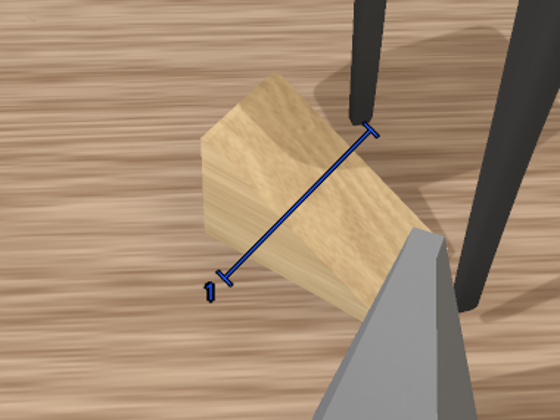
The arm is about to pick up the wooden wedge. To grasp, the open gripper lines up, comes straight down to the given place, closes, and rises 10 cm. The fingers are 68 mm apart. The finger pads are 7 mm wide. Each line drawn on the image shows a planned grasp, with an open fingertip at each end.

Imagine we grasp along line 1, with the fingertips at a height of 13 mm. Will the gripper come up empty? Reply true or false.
false
